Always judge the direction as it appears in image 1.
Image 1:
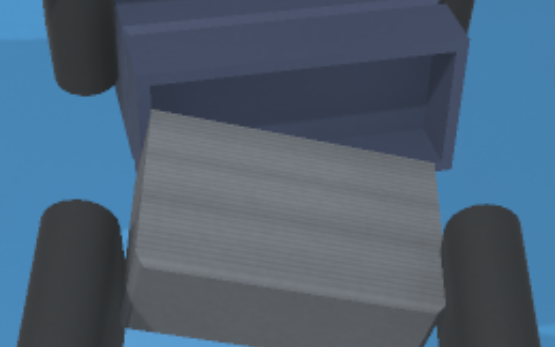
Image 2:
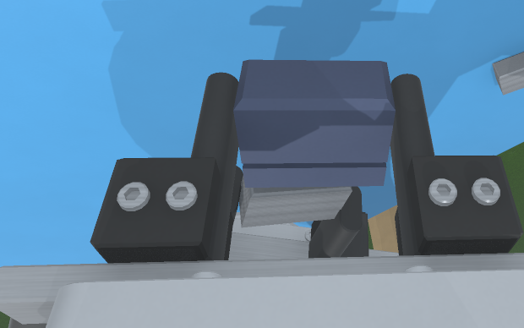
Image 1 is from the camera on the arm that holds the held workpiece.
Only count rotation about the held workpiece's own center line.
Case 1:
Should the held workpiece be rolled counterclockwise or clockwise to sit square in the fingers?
Counterclockwise
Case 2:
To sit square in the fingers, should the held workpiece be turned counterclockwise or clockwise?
Counterclockwise
